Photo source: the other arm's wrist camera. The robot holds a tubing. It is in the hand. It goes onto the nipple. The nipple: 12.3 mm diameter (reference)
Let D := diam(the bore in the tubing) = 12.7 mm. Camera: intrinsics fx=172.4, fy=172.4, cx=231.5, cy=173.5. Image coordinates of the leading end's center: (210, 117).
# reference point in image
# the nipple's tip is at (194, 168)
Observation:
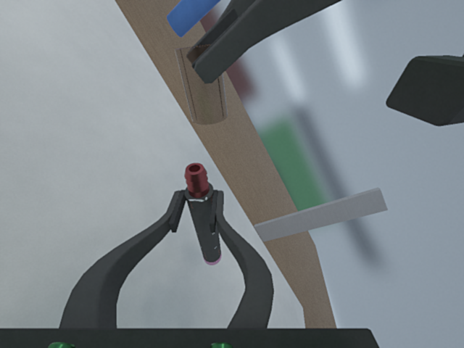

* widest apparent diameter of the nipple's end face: 19 px
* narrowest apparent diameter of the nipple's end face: 12 px
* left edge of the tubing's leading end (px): (192, 121)
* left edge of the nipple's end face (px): (185, 169)
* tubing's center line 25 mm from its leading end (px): (198, 52)
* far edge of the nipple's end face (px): (194, 162)
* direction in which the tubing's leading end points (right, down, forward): [0.10, 0.78, 0.62]
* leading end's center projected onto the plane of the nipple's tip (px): (214, 158)

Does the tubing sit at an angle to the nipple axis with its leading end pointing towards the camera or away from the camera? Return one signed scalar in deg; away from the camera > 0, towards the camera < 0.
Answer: -5

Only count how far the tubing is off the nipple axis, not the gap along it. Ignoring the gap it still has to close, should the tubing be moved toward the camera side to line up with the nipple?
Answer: Yes

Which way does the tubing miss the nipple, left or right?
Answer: right

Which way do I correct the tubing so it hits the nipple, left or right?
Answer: left
